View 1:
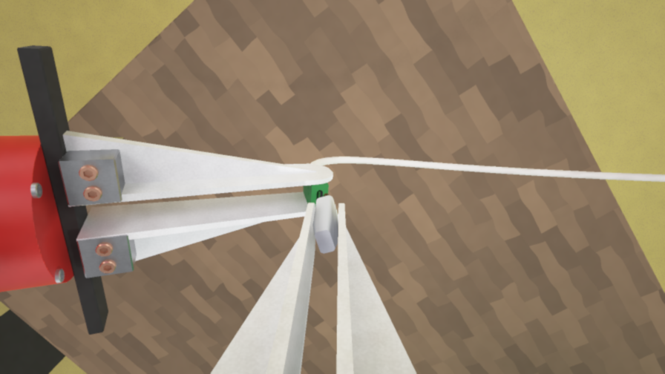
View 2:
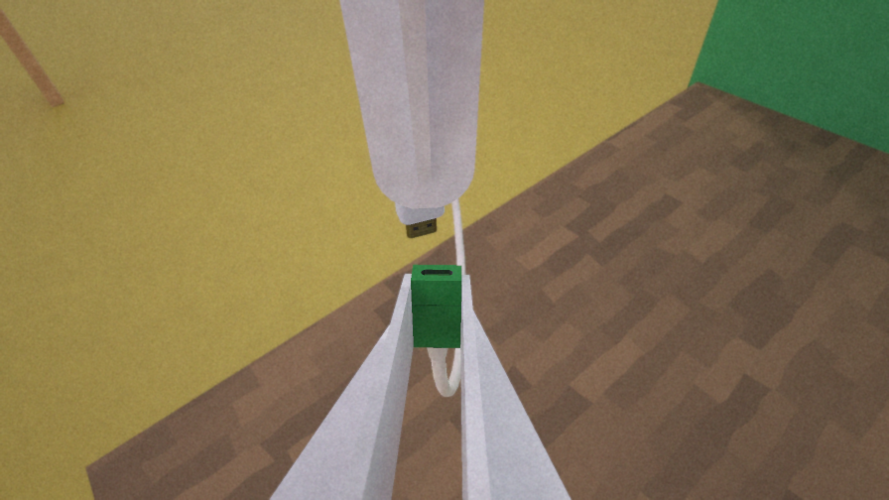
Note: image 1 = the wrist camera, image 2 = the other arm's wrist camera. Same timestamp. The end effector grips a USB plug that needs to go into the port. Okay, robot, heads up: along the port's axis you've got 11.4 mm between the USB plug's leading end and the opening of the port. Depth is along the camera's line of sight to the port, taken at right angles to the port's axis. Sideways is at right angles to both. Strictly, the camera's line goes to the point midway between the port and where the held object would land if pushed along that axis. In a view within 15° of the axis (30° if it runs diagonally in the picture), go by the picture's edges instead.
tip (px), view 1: (328, 201)
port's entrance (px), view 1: (319, 198)
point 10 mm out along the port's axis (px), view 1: (323, 208)
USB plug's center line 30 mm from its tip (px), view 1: (325, 235)
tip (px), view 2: (421, 233)
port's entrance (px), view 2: (436, 272)
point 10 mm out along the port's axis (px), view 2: (436, 240)
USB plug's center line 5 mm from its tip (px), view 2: (420, 218)
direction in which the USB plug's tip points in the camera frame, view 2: [0.03, 0.72, 0.70]
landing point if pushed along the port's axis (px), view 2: (422, 269)
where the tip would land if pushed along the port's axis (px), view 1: (323, 190)
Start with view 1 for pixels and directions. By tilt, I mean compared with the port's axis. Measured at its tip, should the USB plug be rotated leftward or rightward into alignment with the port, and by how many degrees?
Leftward, 12°
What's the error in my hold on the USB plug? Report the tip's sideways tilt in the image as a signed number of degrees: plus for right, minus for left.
12°
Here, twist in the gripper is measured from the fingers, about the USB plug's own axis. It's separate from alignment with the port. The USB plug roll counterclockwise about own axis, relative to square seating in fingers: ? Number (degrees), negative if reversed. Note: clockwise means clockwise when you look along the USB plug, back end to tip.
17
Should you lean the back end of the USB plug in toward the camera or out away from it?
away
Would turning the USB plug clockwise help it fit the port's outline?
Yes.
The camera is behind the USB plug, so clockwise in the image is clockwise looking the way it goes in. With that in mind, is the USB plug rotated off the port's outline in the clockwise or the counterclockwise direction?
It's rotated off in the counterclockwise direction.
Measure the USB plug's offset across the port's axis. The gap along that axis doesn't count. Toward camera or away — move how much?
2.9 mm away from the camera.
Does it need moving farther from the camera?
Yes.
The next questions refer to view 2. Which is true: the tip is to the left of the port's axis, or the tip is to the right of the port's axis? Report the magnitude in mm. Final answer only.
left, 3.8 mm
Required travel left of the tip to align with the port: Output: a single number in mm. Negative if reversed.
-3.8
